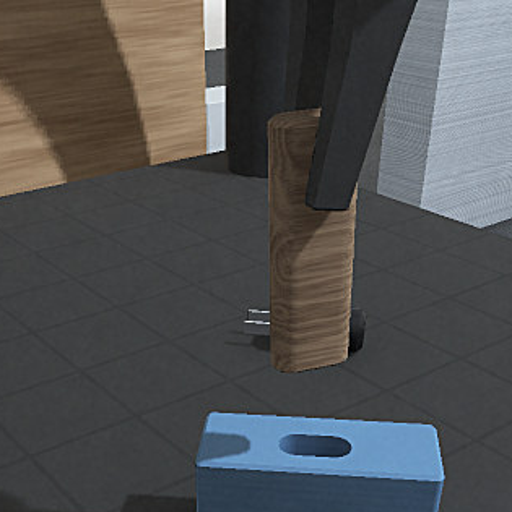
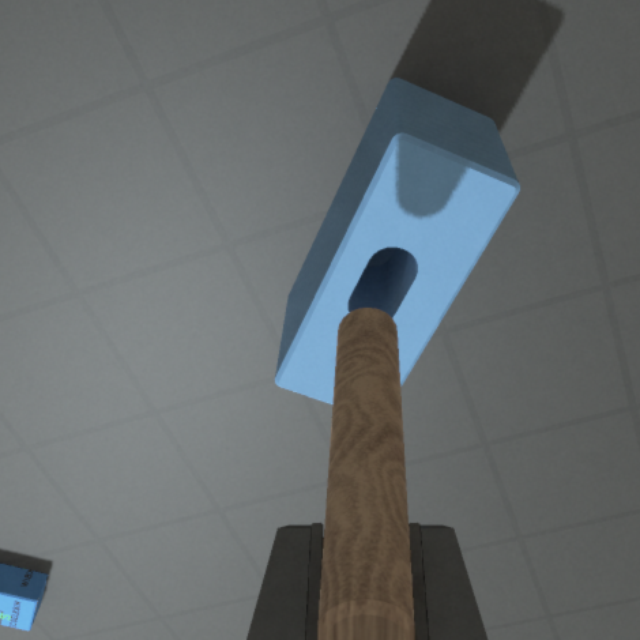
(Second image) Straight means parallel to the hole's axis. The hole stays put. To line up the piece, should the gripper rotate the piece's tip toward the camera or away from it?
Rotate the tip 2° toward the camera.
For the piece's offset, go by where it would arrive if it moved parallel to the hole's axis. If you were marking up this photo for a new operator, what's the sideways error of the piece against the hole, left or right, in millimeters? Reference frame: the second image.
Left, 4 mm
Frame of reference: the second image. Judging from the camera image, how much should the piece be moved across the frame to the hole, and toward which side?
4 mm toward the right
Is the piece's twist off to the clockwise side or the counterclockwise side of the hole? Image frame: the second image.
counterclockwise
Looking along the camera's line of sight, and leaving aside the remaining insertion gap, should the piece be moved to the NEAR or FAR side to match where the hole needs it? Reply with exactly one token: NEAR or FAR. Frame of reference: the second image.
FAR
